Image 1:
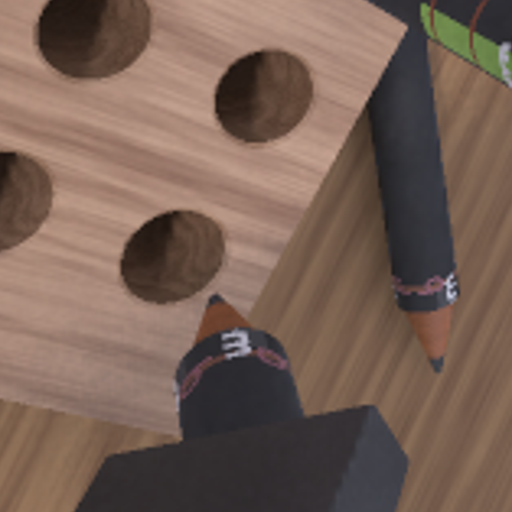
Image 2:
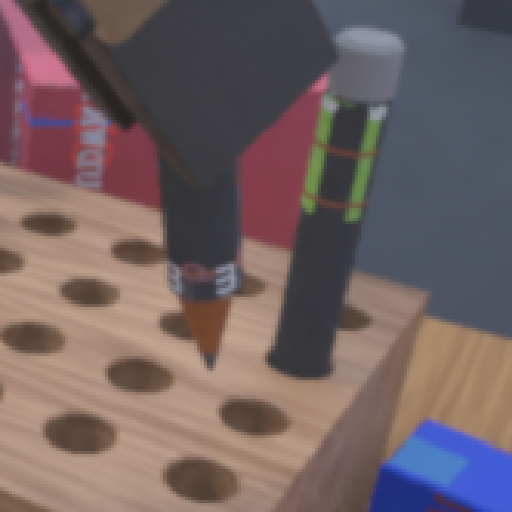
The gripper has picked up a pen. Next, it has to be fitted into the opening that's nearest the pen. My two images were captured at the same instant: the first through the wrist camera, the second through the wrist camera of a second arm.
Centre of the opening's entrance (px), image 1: (175, 258)
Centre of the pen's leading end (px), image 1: (214, 298)
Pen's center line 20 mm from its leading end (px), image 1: (239, 406)
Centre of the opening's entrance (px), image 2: (202, 477)
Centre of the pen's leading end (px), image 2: (210, 368)
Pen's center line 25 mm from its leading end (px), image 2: (201, 215)
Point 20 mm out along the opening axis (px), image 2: (222, 364)
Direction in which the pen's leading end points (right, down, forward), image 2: [0.12, 0.78, 0.61]
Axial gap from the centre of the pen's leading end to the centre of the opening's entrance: 17 mm
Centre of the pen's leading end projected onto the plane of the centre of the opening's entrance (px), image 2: (193, 465)
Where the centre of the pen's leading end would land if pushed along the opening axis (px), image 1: (165, 236)

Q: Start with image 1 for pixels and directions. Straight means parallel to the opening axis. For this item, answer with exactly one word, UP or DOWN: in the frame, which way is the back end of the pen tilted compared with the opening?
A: DOWN

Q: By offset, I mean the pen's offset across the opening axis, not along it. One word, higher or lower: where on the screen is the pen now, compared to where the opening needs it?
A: higher

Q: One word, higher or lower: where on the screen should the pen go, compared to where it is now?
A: lower
